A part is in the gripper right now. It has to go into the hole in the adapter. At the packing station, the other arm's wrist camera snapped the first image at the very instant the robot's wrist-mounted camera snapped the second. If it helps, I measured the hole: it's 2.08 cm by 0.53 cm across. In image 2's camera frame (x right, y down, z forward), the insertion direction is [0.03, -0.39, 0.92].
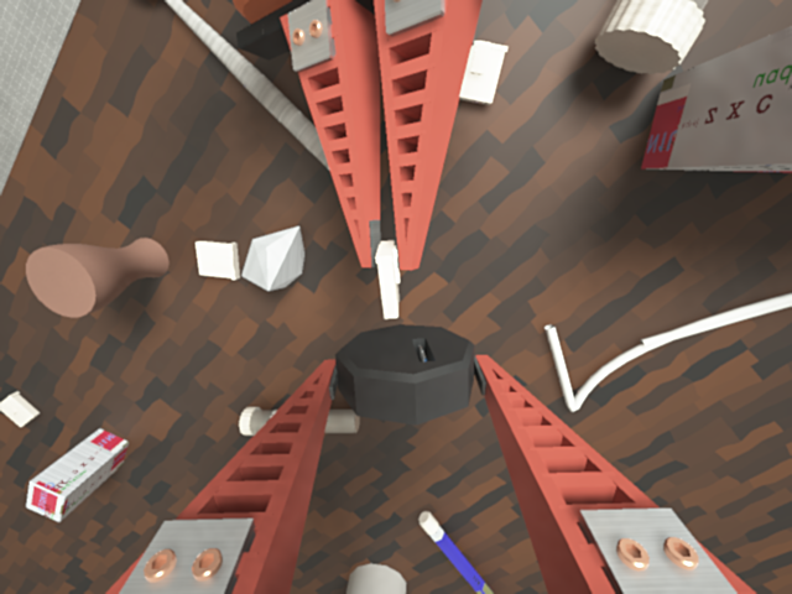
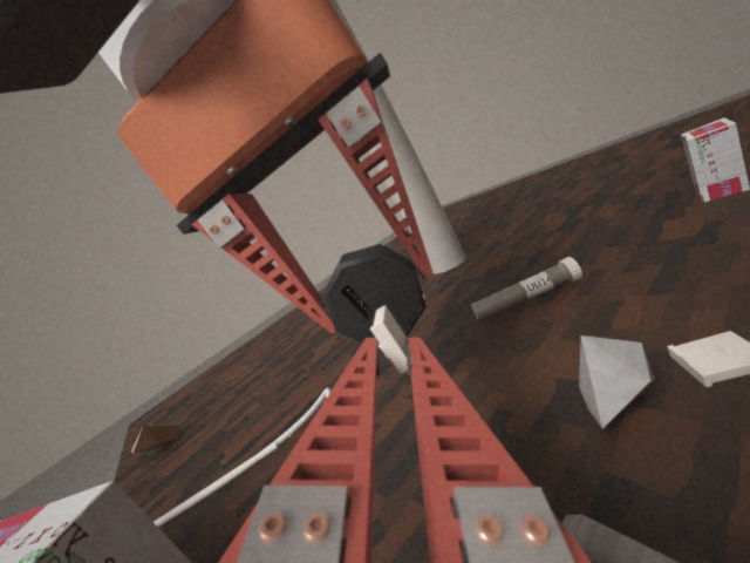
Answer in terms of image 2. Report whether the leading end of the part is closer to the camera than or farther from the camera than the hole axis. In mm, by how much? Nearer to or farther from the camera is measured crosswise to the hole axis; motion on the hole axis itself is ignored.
farther, 4.6 mm

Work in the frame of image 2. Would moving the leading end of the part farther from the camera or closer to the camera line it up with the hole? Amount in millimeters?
closer, 4.6 mm

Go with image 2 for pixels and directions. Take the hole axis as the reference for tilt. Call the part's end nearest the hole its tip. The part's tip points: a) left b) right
b

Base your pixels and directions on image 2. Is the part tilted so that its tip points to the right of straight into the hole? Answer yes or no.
yes

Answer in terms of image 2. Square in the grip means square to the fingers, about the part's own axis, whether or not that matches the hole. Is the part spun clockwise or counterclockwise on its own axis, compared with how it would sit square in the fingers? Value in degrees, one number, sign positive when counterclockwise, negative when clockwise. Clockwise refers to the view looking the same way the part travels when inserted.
31

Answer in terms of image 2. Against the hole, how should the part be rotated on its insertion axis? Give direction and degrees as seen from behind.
Anticlockwise 6°

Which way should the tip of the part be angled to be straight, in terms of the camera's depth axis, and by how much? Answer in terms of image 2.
Toward the camera, 9°

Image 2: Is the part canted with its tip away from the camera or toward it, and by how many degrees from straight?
Tip away from the camera, 9°
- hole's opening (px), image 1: (422, 349)
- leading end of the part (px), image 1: (392, 307)
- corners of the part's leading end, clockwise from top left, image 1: (387, 297), (399, 296), (398, 318), (384, 319)
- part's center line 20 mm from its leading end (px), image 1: (386, 256)
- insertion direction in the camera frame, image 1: [0.04, 0.97, 0.24]
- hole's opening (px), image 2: (358, 302)
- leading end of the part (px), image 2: (392, 325)
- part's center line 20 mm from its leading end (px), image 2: (391, 344)
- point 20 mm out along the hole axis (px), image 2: (354, 323)
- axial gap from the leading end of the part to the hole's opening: 12.0 mm
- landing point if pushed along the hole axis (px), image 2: (392, 313)
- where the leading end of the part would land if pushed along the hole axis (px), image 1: (393, 336)

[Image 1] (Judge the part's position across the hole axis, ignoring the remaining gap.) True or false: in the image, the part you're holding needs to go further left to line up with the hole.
False

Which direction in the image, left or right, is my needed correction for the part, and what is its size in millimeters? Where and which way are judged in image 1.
Right, 10.7 mm
